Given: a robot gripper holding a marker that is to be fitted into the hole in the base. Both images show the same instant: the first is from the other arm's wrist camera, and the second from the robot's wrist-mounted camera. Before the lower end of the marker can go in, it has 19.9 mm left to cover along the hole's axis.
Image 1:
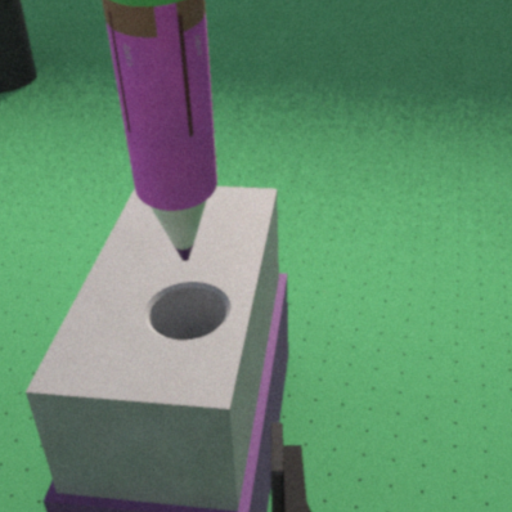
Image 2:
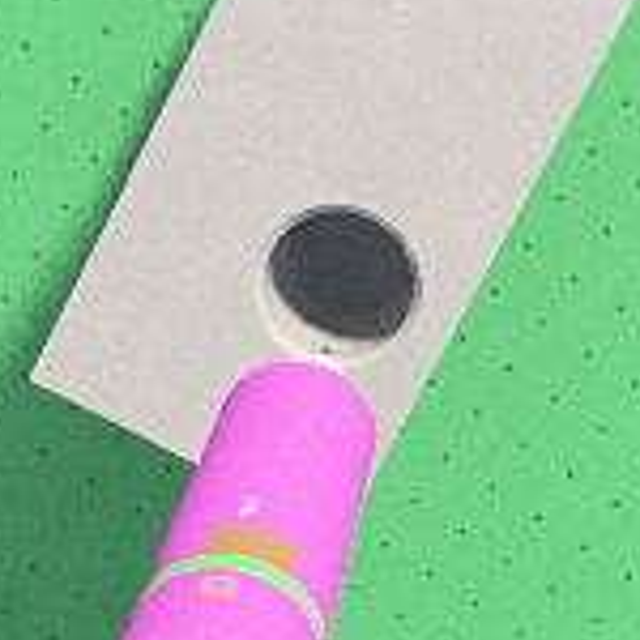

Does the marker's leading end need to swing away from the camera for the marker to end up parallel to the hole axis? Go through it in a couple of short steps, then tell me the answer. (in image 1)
Leading end at x=185, y=258
50 mm back along its center line: x=164, y=82
If it were straight, that would be at x=163, y=65
The difference has a component of 13.9 px towards the camera
At about 1.9 px/mm, that's 13.9 / 1.9 = 7.3 mm
Its rear end leans asin(7.3 / 50) = 8° that way, so its leading end points away from the camera
Answer: no

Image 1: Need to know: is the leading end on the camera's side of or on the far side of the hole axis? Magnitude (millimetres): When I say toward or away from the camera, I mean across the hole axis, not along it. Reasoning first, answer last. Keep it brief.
Image 1: leading end at x=185, y=258, hole at x=187, y=309
Image 2: leading end at x=324, y=353, hole at x=337, y=287
Let g be the gap along the axis, d the offset away from image 1's camera, and s the offset to the right in image 1
s ≈ 0.9 mm
In image 1 it looks 12.3 mm out along the axis: 0.75 g + 0.66 d = 12.3
In image 2 it looks 8.4 mm out along the axis: 0.23 g - 0.95 d - 0.21 s = 8.4
Solving: g = 20.1 mm, d = -4.2 mm
Answer: 4.2 mm to the camera's side

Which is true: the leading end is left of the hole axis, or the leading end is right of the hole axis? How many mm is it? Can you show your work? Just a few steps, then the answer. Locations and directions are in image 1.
Leading end at x=185, y=258, hole at x=187, y=309
Gap along the axis ≈ 19.9 mm
Pushed straight in, it lands at x=192, y=319
Its miss has a component of 3.5 px right
Scale that way ≈ 3.84 px/mm
Offset = 3.5 / 3.84 = 0.9 mm
Answer: 0.9 mm right
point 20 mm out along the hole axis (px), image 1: x=180, y=248
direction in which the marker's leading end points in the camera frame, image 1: [0.01, 0.75, 0.66]
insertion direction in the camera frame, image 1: [0.03, 0.84, 0.54]
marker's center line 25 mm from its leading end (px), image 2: x=296, y=436
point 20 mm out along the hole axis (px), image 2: x=323, y=321
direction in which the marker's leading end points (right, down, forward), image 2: [0.04, -0.38, 0.93]
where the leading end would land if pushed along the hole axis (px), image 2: x=339, y=317
